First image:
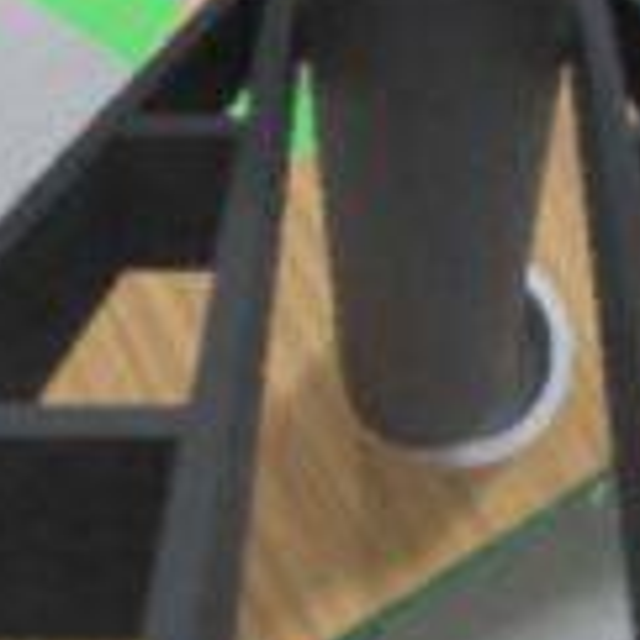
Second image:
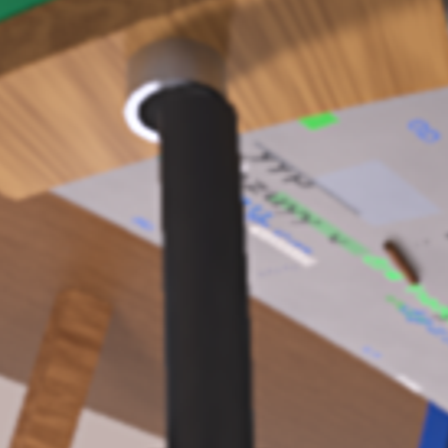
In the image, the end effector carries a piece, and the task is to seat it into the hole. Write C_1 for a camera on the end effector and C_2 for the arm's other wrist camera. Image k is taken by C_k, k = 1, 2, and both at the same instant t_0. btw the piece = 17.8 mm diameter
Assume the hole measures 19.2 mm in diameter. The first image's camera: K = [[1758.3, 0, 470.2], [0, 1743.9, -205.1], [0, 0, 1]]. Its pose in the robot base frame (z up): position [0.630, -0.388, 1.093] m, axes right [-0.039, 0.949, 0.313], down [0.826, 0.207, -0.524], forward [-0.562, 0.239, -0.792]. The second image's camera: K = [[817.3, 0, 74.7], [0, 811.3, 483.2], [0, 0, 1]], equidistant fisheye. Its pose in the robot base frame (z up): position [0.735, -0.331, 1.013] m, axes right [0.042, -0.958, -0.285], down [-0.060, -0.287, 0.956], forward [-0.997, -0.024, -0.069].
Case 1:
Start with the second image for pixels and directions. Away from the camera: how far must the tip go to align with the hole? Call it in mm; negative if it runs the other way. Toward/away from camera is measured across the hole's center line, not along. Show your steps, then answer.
Tip at (197, 114), hole at (178, 112)
Gap along the axis ≈ 1.7 mm
Pushed straight in, it lands at (196, 109)
Its miss has a component of 2.7 px toward the camera
Scale that way ≈ 2.79 px/mm
Offset = 2.7 / 2.79 = 1.0 mm
Answer: +1.0
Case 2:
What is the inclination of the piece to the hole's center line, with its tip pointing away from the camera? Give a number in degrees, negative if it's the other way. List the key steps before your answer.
If it were straight, the piece would be seen about 50° from end-on
It's seen about 60° from end-on
Its tail end leans 60 - 50 = 10° away from the camera, so its tip points toward the camera
Answer: -10
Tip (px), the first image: (425, 362)
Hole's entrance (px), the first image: (462, 348)
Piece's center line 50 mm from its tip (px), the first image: (431, 184)
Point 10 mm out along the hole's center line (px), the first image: (467, 336)
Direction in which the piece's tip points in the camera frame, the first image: [-0.03, 0.56, 0.83]
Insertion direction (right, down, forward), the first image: [-0.05, 0.41, 0.91]
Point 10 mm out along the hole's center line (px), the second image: (180, 147)
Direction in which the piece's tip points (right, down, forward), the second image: [0.00, -1.00, 0.06]
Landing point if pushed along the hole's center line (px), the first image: (425, 364)
